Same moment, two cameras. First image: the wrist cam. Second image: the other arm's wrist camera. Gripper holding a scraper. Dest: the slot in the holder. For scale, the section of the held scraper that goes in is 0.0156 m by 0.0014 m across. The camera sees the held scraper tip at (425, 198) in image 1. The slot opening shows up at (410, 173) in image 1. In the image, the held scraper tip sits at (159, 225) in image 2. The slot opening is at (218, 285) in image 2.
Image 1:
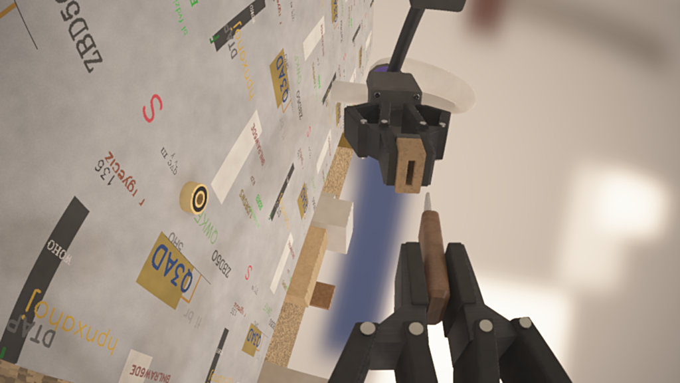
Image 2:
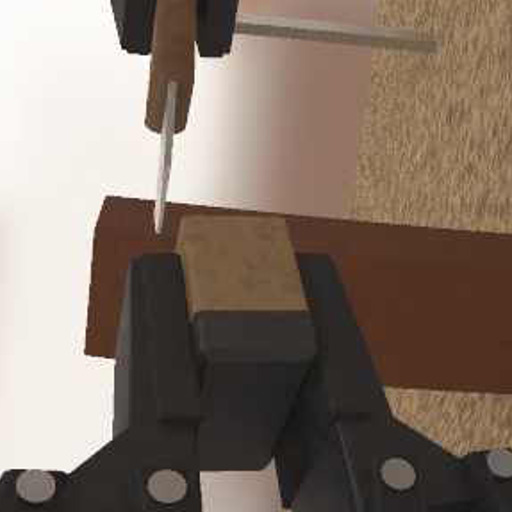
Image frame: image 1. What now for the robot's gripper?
Swing the scraper's rear end 3.8° right and 11.5° to the far side, pivoting on its leading end. Move the scraper 6.0 mm left and 6.8 mm to the near side. Then push it straight in.

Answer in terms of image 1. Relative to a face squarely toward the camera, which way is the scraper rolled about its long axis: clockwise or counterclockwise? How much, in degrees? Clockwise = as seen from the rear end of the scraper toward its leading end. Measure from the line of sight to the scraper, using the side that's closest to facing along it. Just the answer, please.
clockwise, 13.2°

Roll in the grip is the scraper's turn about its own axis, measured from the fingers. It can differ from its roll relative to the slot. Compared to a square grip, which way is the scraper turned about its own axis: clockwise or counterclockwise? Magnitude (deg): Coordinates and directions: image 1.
clockwise, 0.6°
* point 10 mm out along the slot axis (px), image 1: (412, 182)
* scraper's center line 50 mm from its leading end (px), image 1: (430, 247)
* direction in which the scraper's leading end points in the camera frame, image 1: [0.19, -0.44, 0.88]
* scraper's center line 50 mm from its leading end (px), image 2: (172, 45)
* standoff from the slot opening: 19.0 mm
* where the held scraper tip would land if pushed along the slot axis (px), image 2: (167, 303)
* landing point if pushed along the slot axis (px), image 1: (421, 180)
